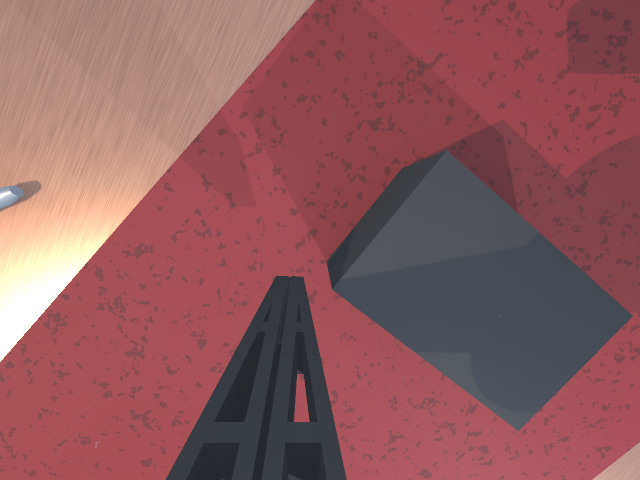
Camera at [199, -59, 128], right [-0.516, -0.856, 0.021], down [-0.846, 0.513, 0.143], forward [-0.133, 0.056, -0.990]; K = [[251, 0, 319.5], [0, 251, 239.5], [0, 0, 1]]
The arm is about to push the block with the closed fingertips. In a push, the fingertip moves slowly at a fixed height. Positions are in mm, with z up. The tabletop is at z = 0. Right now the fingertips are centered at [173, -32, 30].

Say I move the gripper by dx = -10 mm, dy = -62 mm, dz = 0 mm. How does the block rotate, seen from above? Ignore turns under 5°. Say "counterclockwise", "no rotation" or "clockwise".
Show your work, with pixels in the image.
The push goes from [290, 293] to [436, 234].
In the image, it goes mostly right.
The center of mass is at [453, 283]. Projected to the push's height, it's at [464, 290].
The push's line passes above the center of mass.
Pushing right, above the center of mass, turns it clockwise.
Answer: clockwise

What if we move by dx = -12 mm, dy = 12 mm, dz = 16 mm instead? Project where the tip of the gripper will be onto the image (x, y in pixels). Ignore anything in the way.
[276, 354]

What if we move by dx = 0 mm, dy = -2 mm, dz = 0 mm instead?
[294, 289]

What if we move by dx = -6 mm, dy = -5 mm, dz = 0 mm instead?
[309, 298]

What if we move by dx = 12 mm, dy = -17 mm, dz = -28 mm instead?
[311, 237]
